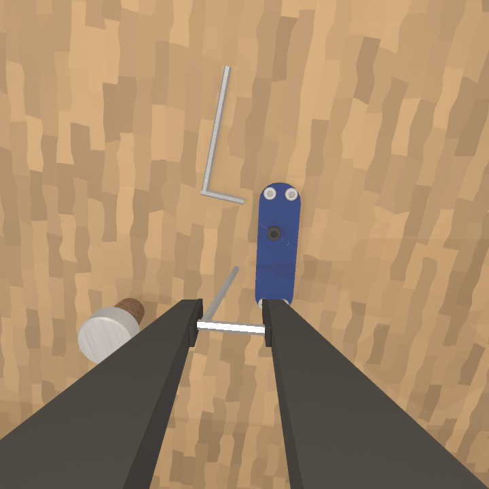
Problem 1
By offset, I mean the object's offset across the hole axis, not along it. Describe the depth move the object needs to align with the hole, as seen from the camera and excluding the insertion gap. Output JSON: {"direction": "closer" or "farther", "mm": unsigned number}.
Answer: {"direction": "closer", "mm": 19.6}
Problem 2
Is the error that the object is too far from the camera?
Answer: Yes
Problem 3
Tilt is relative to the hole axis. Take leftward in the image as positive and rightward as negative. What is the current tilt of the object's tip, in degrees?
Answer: -7°
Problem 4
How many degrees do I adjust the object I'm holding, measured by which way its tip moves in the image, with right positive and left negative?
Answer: -7°
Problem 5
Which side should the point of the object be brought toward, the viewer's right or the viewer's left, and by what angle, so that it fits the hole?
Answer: The viewer's left, 7°
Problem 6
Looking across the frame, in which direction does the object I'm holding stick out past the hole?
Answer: To the left.
